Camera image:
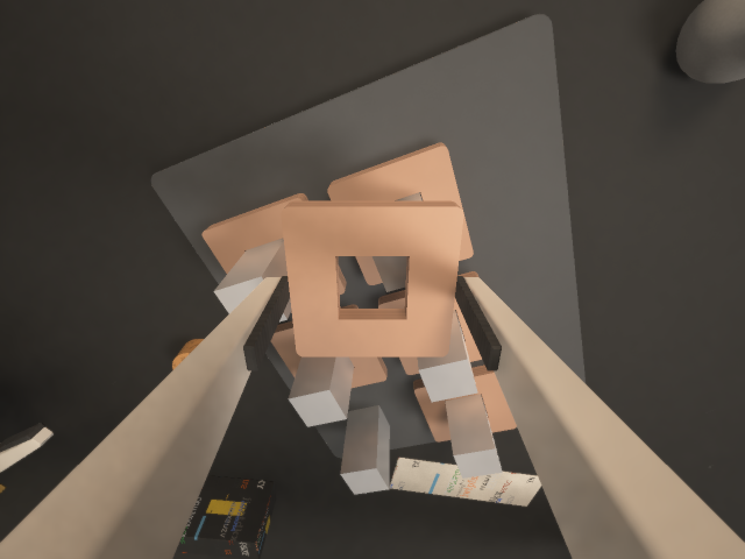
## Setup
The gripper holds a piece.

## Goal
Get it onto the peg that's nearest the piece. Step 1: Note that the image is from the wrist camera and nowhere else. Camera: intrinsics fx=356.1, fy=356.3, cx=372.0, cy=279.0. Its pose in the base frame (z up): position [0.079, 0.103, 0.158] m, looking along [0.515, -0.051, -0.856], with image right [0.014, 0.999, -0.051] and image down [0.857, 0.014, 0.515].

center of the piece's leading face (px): (372, 279)
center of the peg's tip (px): (405, 260)
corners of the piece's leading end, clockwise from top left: (285, 200), (459, 200), (444, 344), (300, 344)
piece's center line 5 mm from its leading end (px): (372, 286)
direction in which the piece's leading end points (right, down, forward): [0.00, -0.42, 0.91]
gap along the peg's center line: 11.7 mm
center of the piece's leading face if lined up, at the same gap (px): (406, 277)
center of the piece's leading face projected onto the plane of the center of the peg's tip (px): (374, 262)

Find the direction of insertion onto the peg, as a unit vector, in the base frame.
[0.00, 0.00, -1.00]

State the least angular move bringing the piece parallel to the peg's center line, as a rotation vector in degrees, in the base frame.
[3, 6, 0]

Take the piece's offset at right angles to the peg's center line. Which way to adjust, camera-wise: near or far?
Near.

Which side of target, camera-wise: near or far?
Far.

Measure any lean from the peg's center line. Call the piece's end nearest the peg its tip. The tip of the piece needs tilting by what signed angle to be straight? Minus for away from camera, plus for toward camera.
+6°

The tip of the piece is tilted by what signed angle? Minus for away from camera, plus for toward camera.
-6°

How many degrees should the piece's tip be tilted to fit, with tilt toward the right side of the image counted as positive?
3°

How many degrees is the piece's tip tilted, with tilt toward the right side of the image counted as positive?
-3°

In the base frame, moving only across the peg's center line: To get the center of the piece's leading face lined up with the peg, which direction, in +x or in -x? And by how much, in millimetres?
-x, 0.8 mm

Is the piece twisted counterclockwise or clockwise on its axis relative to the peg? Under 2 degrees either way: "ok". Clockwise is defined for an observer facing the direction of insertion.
clockwise

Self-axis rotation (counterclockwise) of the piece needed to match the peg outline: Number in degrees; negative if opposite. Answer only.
20

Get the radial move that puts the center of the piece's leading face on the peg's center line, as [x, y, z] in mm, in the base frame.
[-0.8, 10.9, 0.0]
